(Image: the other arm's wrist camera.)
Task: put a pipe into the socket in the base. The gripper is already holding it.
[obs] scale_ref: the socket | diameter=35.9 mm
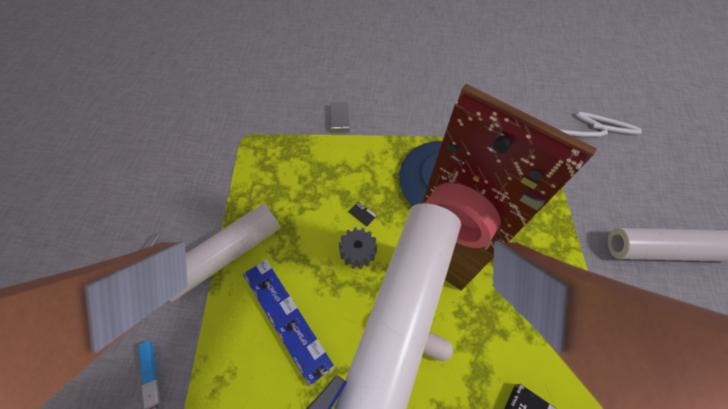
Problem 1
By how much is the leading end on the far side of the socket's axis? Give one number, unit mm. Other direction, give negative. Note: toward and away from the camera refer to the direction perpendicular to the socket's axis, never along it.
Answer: -9.4
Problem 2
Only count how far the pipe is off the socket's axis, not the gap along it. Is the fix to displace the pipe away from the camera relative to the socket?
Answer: Yes
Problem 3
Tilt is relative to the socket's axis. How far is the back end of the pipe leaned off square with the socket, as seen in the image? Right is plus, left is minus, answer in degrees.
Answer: 15°
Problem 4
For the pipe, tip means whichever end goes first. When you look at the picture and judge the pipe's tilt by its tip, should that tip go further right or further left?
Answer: The tip should go further right.
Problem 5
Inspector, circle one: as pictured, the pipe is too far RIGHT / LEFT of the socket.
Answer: Left
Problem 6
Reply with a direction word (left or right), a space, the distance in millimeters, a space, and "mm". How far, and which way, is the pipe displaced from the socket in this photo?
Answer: left 12.5 mm
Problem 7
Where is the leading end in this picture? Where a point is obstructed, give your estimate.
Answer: (434, 218)
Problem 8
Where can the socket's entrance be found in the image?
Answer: (455, 223)
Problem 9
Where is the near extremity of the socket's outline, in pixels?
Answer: (464, 212)
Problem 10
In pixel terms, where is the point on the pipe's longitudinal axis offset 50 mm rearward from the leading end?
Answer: (409, 292)
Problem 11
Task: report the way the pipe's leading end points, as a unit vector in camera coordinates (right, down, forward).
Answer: [0.37, -0.82, 0.44]
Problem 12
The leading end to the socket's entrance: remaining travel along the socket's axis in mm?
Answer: 10.5 mm
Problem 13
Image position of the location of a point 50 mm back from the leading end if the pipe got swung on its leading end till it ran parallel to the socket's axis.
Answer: (389, 281)
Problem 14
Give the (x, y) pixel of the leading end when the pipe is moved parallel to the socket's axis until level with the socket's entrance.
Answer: (443, 206)
